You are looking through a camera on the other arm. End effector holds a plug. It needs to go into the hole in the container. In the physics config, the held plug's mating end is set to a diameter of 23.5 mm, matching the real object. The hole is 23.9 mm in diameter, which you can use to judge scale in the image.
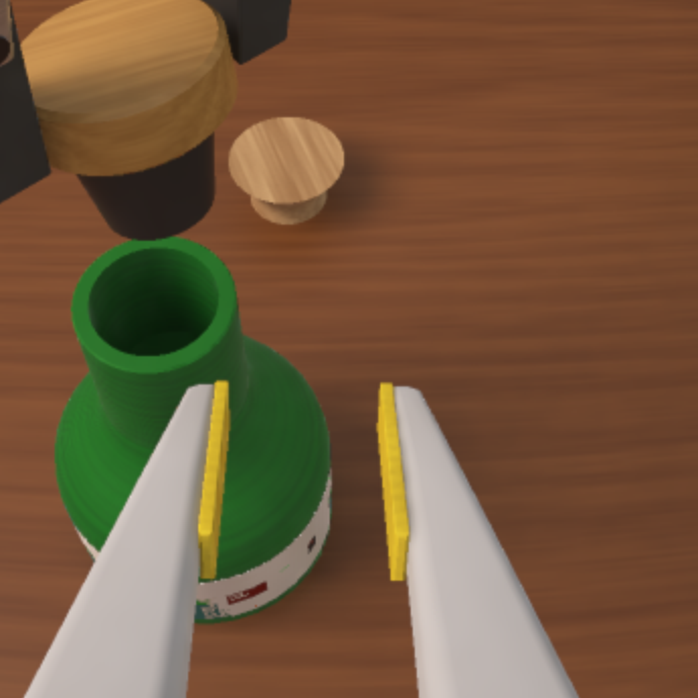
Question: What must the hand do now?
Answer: Tilt the plug's upper end 4° right and 10° toward the camera, pivoting on its bottom. Move the plug 4.7 mm left and 2.3 mm away from the camera. Then push it straight in.
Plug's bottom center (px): x=159, y=200
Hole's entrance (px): x=153, y=300
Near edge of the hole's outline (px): x=165, y=354
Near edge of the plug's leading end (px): x=167, y=238
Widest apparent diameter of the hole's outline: 132 px
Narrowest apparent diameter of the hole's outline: 107 px
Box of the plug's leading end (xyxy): [103, 163, 215, 240]
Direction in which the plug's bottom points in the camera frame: [0.15, 0.80, 0.58]
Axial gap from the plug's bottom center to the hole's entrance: 29.4 mm
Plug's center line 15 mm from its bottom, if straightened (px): x=146, y=136
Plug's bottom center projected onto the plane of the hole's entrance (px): x=180, y=305
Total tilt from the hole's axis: 11°
